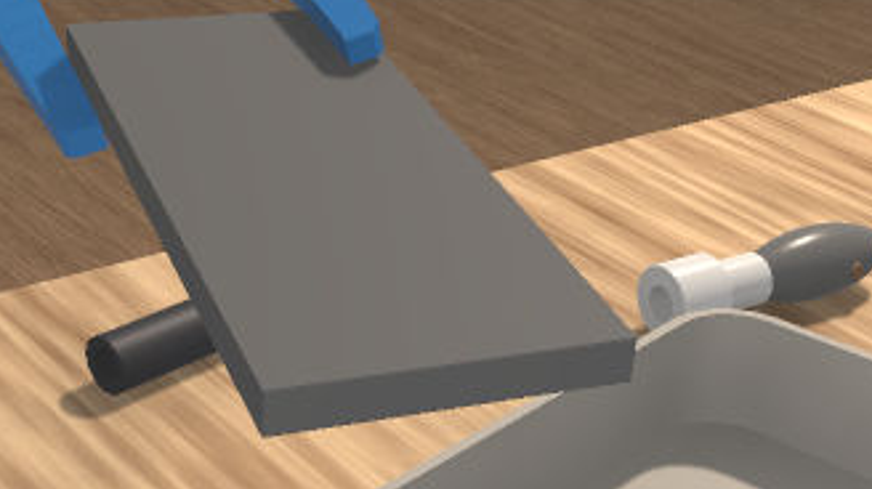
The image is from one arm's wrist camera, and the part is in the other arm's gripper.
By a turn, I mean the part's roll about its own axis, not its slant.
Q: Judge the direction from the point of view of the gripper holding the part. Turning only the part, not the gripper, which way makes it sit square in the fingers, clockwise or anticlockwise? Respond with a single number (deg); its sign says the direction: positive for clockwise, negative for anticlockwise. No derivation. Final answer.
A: 15
